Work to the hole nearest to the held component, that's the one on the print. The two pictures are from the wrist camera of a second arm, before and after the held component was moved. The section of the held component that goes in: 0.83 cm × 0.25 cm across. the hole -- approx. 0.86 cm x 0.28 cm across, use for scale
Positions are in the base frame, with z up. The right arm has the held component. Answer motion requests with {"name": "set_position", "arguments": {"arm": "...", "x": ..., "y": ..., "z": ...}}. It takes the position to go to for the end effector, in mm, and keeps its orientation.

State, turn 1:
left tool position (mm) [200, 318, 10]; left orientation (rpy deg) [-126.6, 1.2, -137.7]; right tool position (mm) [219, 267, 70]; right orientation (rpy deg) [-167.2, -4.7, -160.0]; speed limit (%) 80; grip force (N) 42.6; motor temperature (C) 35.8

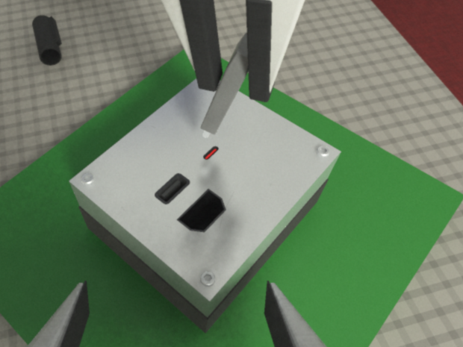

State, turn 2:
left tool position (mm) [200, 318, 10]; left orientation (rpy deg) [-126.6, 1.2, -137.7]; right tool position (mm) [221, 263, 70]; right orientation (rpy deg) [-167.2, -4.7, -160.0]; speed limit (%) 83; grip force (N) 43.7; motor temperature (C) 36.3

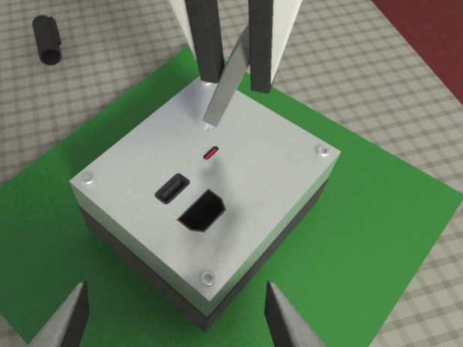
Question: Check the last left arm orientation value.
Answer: [-126.6, 1.2, -137.7]
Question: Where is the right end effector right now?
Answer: [221, 263, 70]
